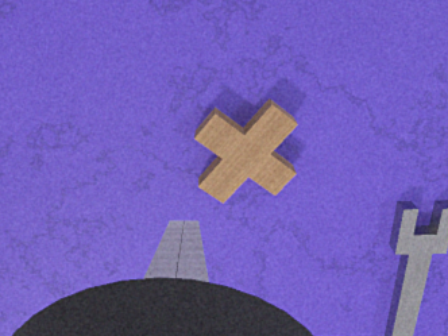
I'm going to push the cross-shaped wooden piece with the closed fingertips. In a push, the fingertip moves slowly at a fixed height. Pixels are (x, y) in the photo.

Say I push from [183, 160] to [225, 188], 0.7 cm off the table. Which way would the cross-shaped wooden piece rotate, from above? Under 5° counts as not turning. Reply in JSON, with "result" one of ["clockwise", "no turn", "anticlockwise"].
{"result": "anticlockwise"}
